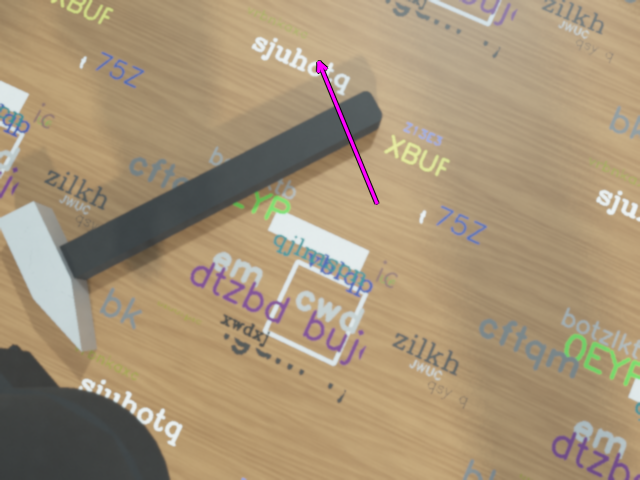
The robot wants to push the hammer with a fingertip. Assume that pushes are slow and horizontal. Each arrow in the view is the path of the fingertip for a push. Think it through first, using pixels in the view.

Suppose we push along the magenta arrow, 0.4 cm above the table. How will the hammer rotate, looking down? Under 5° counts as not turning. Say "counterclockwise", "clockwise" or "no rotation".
Center of mass: [74, 256]
Path: [376, 202] to [319, 62]
Looking along the push, its line passes 17.7 cm right of the center of mass.
Pushing on the right turns it counterclockwise.
Answer: counterclockwise
